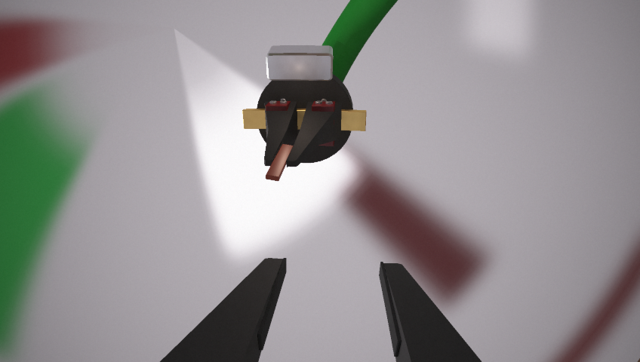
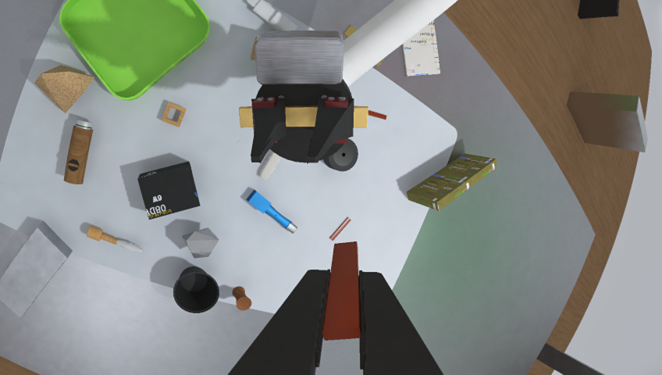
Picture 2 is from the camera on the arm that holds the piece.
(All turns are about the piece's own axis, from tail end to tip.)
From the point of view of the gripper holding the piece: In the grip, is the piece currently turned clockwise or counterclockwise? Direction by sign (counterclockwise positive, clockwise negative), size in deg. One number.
8.8
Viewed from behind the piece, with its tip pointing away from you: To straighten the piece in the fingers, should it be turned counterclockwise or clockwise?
Clockwise
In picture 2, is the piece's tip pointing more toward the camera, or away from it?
Away
